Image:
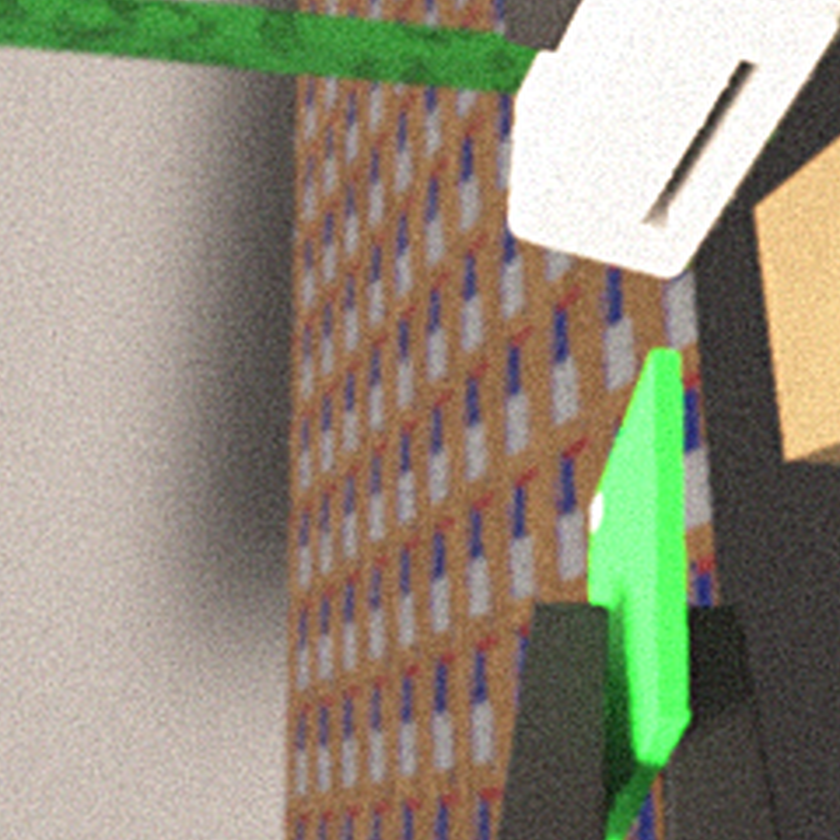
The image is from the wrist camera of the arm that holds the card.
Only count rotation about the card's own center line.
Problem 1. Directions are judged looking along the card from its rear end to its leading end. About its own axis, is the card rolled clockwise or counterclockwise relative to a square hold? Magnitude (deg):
Clockwise, 12°
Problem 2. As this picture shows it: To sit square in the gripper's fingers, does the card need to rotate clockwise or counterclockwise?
Counterclockwise
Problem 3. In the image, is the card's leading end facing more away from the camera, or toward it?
Away
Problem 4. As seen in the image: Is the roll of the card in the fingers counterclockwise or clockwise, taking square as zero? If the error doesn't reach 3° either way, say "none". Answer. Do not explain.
Clockwise
